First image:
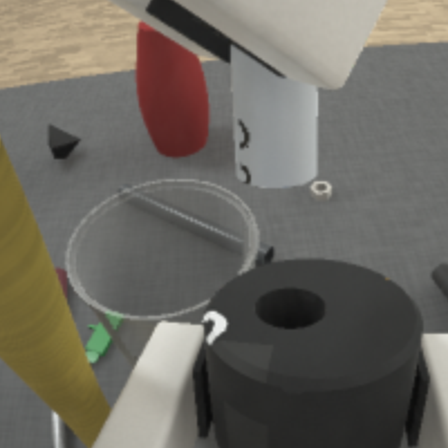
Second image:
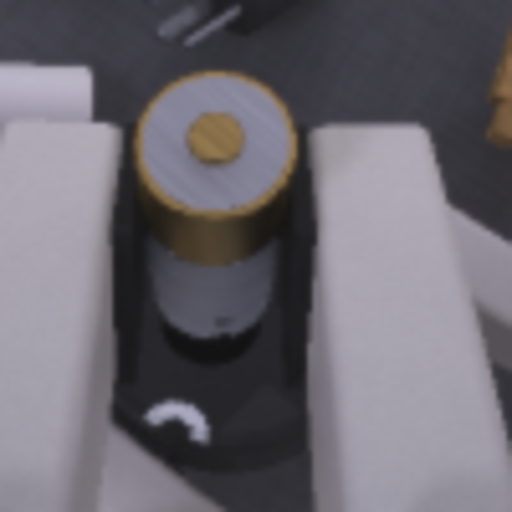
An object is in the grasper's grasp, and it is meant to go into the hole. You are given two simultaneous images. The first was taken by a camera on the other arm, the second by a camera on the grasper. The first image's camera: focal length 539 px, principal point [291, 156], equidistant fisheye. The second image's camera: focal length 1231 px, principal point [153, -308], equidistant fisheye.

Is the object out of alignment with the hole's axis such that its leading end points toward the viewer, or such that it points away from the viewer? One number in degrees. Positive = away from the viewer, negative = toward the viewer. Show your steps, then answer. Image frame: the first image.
If it were straight, the object would be seen about 69° from end-on
It's seen about 68° from end-on
Its back end leans 69 - 68 = 1° toward the viewer, so its leading end points away from the viewer
Final answer: 1
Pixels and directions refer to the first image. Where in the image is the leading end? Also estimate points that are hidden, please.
[276, 173]
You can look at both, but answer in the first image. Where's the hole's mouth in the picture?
[290, 307]
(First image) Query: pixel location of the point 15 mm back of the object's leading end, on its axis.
[274, 90]
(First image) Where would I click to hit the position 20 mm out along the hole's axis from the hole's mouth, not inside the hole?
[291, 219]
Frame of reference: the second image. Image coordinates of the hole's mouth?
[210, 318]
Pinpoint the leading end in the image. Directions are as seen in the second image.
[212, 284]
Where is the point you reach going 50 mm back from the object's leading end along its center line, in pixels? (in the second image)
[215, 142]
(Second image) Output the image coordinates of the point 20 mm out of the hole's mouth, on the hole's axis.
[211, 281]
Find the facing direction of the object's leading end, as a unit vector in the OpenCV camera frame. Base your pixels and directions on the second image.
[0.04, 0.67, 0.74]
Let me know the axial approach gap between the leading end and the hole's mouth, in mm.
30.0 mm
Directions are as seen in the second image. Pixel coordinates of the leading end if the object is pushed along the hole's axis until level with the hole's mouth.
[211, 340]
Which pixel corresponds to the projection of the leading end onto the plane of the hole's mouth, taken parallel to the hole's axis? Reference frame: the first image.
[277, 313]
